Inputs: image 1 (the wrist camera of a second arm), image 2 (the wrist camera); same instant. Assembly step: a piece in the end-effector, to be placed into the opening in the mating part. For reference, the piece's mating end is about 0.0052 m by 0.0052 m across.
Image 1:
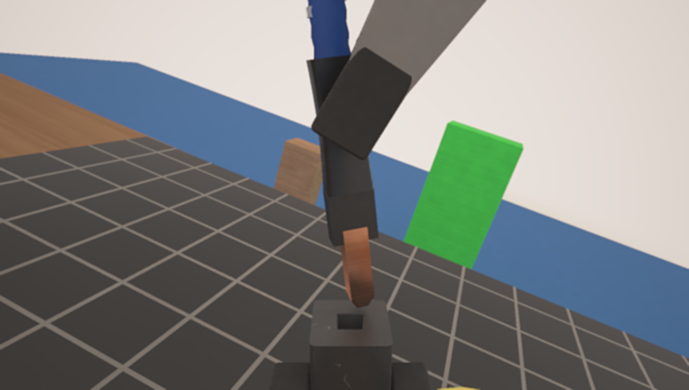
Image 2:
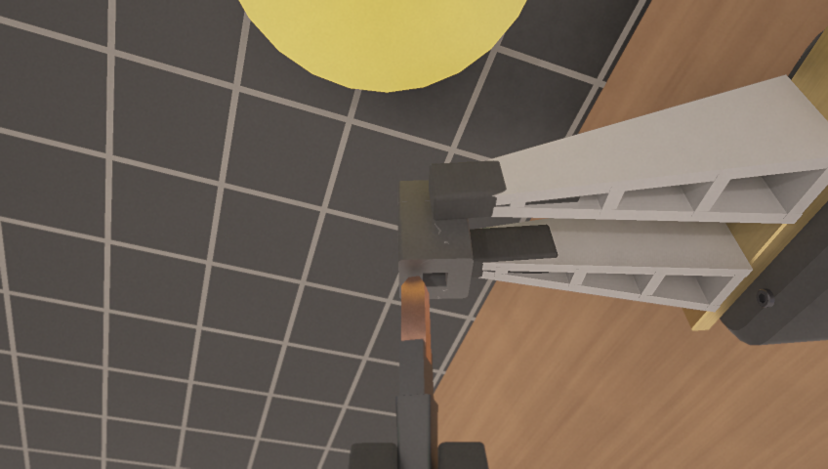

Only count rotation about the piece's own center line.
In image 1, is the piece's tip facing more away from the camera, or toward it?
away
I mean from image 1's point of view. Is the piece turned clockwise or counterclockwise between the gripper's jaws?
counterclockwise
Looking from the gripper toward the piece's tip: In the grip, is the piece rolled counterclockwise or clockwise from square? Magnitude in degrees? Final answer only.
counterclockwise, 13 deg
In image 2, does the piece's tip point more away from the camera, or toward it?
away
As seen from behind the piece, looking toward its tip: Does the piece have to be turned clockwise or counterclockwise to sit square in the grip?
clockwise
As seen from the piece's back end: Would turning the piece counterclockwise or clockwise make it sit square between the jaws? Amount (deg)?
clockwise, 13 deg
